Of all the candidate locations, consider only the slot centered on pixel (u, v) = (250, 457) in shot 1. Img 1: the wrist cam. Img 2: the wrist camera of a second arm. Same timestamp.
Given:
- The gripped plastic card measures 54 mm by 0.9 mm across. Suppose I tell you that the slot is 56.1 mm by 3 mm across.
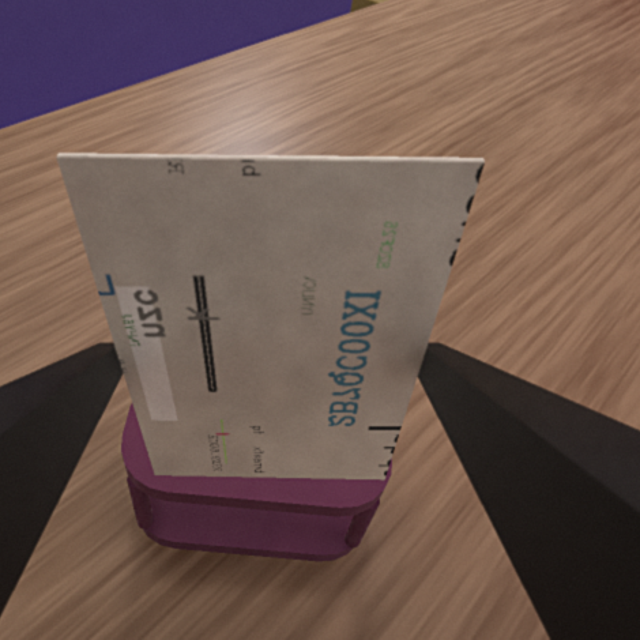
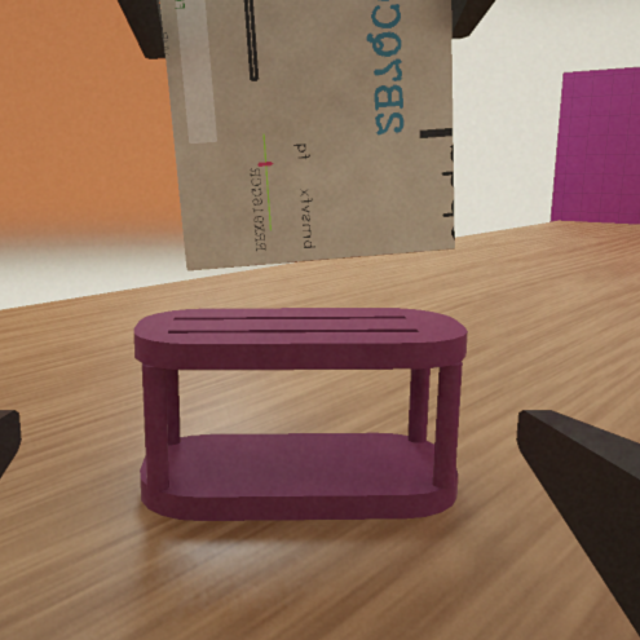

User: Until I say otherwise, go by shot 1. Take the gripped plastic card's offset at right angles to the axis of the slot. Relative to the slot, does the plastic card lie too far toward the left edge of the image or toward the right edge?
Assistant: It lies too far toward the right edge.
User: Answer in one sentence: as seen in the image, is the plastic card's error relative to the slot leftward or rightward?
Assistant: Its error is rightward.
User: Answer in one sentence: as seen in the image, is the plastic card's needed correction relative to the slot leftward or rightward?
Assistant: Its needed correction is leftward.
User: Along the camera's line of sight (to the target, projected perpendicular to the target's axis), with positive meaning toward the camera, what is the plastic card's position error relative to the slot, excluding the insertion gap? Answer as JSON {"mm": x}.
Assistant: {"mm": 13}
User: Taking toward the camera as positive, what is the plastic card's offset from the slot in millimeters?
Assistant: 13 mm
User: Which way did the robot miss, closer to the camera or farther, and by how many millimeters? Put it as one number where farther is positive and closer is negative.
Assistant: -13 mm
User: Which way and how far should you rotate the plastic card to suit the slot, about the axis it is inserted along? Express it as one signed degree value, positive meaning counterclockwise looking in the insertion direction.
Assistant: -2°
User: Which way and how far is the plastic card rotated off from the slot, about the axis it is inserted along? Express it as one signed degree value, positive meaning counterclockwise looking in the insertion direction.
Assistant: +2°
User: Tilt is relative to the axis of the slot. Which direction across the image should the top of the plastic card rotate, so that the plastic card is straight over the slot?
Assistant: Right
